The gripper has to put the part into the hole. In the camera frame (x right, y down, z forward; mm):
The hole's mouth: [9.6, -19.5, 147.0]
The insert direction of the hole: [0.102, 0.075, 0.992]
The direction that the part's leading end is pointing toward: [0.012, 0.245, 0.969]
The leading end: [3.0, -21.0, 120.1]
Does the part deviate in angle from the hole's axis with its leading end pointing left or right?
Left
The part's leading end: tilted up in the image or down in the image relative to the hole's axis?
Down
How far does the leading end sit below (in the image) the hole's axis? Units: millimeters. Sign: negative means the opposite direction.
0.5
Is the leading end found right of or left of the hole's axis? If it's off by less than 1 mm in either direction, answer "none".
Left
